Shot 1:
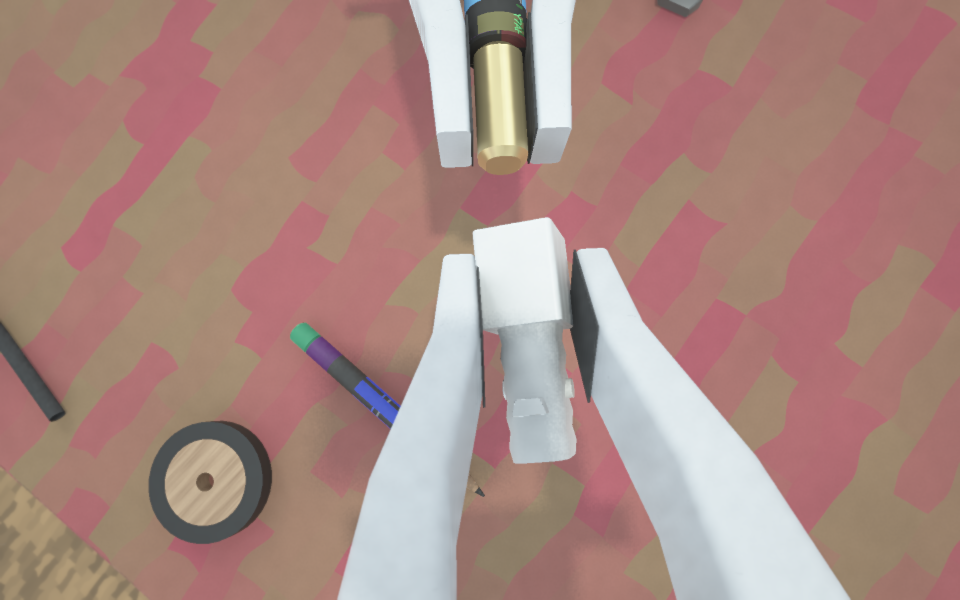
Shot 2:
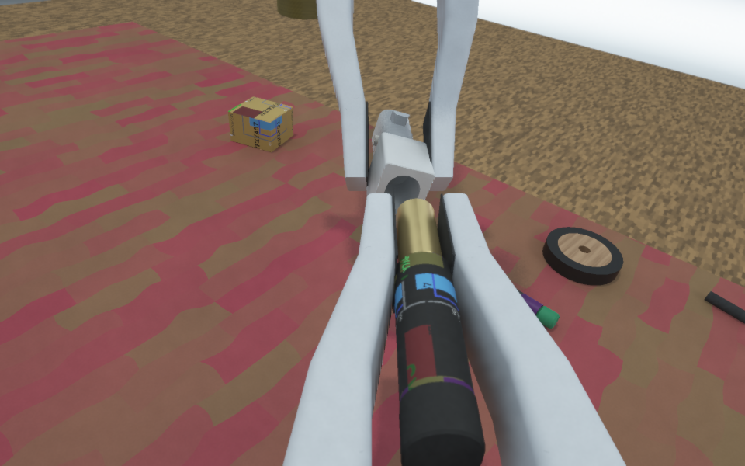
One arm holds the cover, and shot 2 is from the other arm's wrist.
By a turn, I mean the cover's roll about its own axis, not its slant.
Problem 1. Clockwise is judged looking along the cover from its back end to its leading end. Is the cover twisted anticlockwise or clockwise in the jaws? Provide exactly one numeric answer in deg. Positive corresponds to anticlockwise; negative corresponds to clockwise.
+17
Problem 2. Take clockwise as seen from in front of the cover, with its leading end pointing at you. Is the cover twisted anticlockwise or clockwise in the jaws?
clockwise
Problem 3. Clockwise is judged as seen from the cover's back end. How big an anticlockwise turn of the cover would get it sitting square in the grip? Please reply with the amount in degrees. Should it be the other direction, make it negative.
-17
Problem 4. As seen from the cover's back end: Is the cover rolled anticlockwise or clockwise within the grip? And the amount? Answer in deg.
17° anticlockwise
